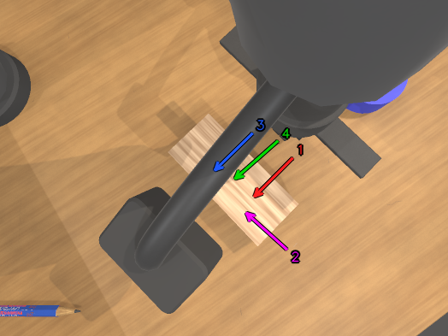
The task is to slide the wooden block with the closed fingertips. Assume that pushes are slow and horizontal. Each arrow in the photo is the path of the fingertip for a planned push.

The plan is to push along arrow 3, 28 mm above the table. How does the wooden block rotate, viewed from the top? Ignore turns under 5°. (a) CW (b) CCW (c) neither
b
